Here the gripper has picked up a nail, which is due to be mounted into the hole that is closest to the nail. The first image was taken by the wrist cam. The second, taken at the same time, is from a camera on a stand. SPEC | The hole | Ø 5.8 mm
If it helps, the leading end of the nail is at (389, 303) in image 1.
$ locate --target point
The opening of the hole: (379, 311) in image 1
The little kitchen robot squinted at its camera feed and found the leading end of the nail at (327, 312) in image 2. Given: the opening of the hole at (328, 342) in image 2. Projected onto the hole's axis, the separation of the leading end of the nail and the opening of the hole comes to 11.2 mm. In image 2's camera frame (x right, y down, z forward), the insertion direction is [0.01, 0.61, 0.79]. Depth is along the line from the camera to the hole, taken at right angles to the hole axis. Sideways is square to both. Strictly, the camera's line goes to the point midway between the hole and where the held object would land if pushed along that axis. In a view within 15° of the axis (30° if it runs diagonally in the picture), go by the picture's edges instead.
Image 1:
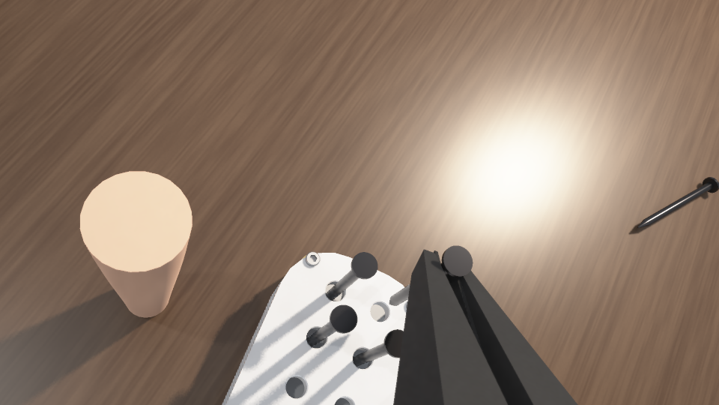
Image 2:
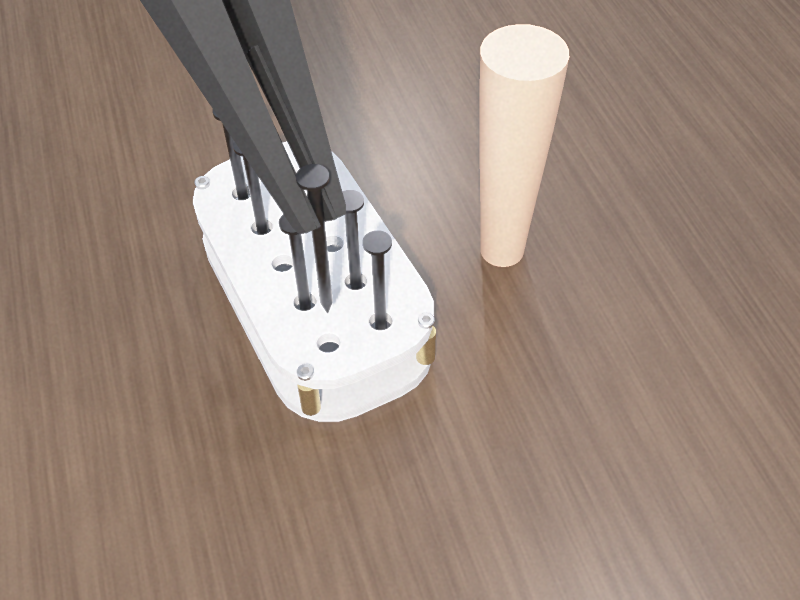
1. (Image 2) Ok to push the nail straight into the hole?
Yes. It's lined up and straight, so guide it straight in.
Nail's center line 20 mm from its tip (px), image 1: (415, 287)
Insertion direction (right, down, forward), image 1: [-0.28, 0.34, 0.90]
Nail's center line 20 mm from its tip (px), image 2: (321, 258)
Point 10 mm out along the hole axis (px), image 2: (325, 317)
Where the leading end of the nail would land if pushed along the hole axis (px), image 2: (330, 340)
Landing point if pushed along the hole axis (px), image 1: (377, 311)
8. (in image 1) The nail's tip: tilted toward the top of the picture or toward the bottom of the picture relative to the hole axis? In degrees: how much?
Down, 0.2°
